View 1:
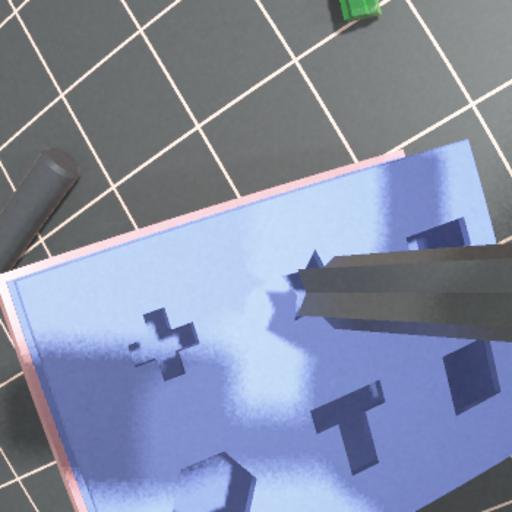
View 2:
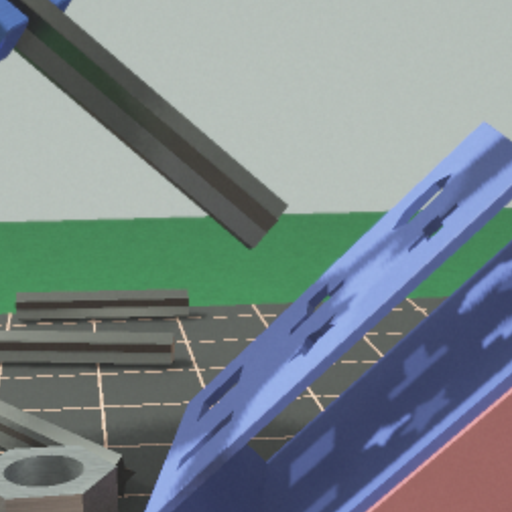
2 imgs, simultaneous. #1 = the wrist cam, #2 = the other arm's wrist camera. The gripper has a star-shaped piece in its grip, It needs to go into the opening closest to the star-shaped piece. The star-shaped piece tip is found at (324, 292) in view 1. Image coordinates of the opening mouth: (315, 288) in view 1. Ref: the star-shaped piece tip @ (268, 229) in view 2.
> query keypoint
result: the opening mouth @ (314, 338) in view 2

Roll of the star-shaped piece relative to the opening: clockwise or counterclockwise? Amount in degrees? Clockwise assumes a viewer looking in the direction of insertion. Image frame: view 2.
18 deg clockwise

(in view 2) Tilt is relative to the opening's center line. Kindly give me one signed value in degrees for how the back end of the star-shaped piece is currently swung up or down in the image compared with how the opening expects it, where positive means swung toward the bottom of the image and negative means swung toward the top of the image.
+4°

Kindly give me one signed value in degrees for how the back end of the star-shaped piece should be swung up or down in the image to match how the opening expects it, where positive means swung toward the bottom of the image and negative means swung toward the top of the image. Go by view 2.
-4°

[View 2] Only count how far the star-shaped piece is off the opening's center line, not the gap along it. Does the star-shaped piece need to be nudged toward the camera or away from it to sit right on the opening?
Away from it

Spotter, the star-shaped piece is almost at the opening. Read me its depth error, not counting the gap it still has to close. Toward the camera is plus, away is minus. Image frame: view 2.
+6 mm

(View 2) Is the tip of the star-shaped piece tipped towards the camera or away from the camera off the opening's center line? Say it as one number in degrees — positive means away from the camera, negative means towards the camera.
-2
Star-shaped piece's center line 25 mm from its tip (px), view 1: (398, 292)
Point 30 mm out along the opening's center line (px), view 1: (379, 288)
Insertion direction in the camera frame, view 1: [-0.32, -0.01, 0.95]
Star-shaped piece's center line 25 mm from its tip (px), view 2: (192, 165)
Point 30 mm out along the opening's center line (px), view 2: (232, 259)
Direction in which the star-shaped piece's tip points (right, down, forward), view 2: [0.76, 0.64, 0.11]
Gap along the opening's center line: 29 mm
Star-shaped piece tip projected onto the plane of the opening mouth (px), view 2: (349, 309)
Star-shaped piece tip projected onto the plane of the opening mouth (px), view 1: (268, 291)

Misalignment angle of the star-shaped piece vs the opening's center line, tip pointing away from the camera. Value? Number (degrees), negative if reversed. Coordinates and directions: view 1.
-4

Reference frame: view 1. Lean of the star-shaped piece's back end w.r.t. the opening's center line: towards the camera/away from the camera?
Away

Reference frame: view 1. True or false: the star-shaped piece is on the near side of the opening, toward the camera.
True
